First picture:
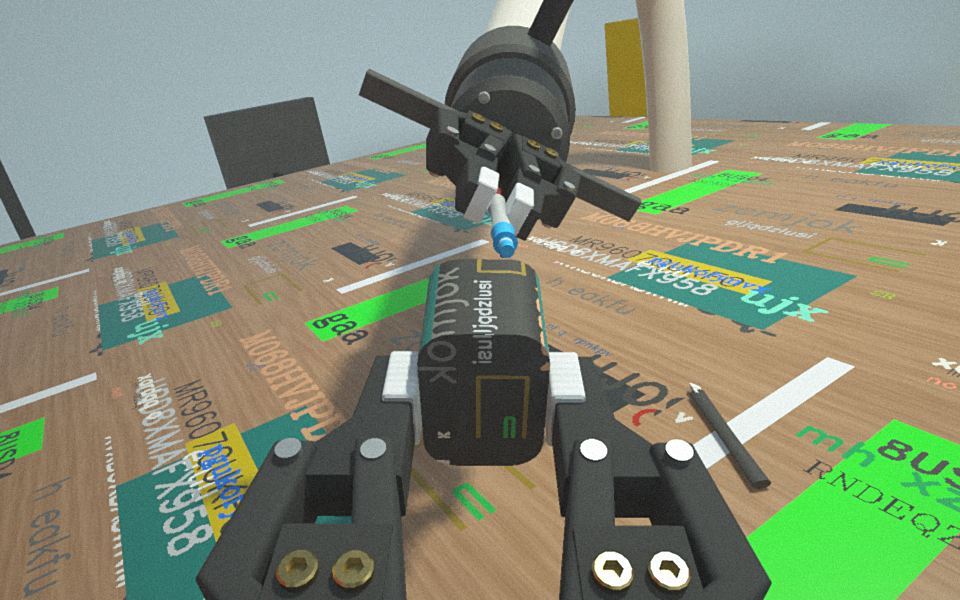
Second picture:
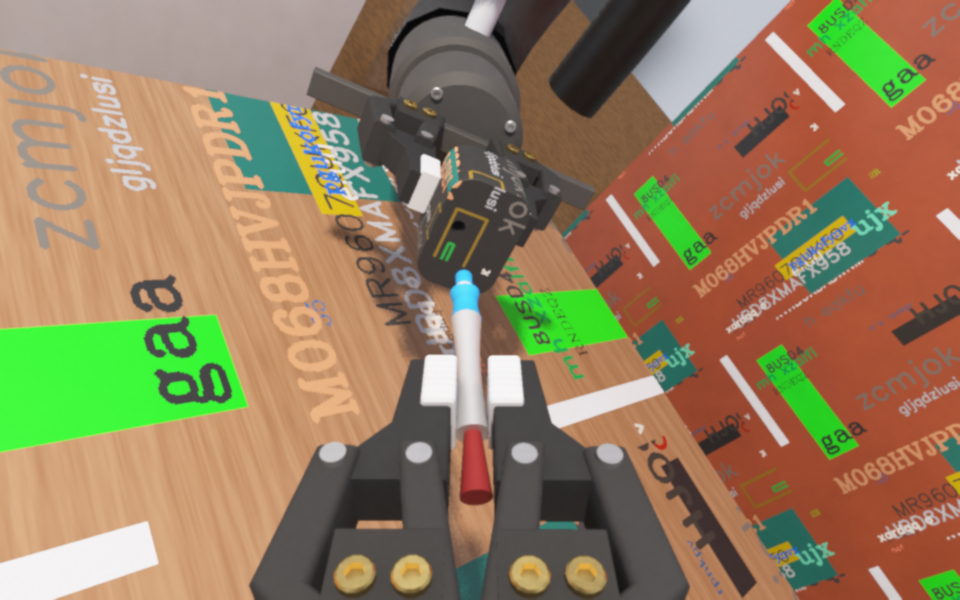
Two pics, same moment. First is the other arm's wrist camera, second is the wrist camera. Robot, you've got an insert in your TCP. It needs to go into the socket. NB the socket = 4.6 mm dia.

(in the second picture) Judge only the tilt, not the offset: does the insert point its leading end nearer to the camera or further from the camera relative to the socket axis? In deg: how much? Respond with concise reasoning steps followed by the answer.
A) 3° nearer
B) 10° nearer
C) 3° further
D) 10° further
If it were straight, the insert would be seen about 32° from end-on
It's seen about 42° from end-on
Its back end leans 42 - 32 = 10° further from the camera, so its leading end points nearer to the camera
So: B
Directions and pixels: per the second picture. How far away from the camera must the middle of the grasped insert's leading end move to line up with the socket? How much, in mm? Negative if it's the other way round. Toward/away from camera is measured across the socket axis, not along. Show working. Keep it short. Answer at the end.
The second picture: leading end at [463, 275], socket at [458, 227]
The first picture: leading end at [507, 251], socket at [508, 316]
Let g be the gap along the axis, d the offset away from the second picture's camera, and s the offset to the right in the second picture
s ≈ 0.1 mm
In the second picture it looks 13.0 mm out along the axis: 0.47 g + 0.89 d = 13.0
In the first picture it looks 18.9 mm out along the axis: 0.6 g - 0.67 d + 0.44 s = 18.9
Solving: g = 30.0 mm, d = -1.3 mm
So: 1.3
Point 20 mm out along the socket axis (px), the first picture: [506, 273]
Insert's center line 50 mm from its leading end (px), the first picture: [495, 203]
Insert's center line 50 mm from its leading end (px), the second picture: [472, 438]
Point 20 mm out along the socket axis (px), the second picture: [461, 260]
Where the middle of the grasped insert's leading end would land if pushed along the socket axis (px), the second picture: [458, 223]
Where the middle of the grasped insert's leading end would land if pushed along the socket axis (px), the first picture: [511, 313]
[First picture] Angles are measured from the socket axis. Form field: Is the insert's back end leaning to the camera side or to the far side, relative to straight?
The back end leans 9° to the far side.
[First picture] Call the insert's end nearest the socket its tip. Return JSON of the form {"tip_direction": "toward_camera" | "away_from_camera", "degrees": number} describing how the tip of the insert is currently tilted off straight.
{"tip_direction": "toward_camera", "degrees": 9}
